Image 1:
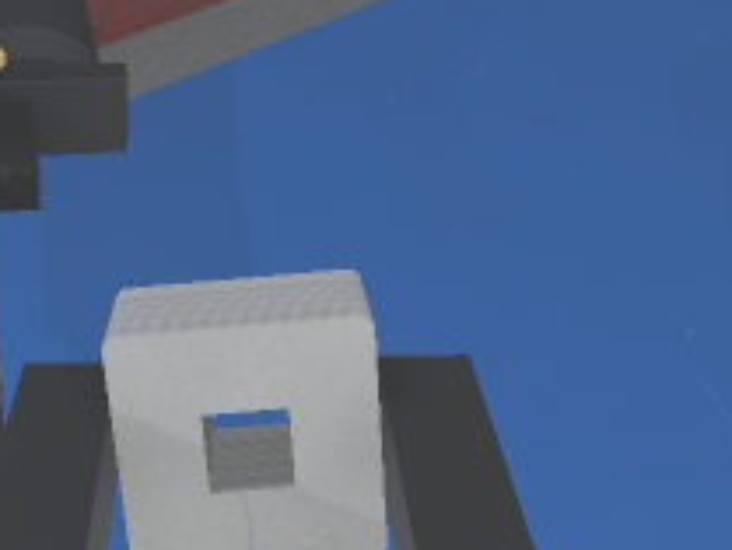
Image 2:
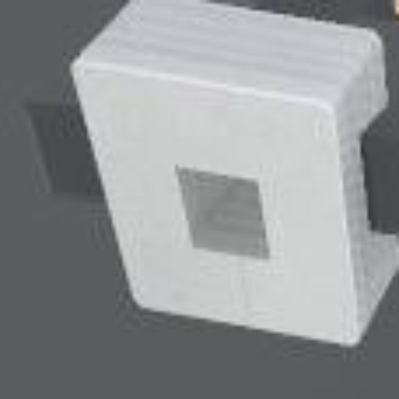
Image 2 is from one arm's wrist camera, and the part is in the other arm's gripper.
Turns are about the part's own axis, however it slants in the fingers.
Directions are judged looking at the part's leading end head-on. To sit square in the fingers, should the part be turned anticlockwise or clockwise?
Anticlockwise
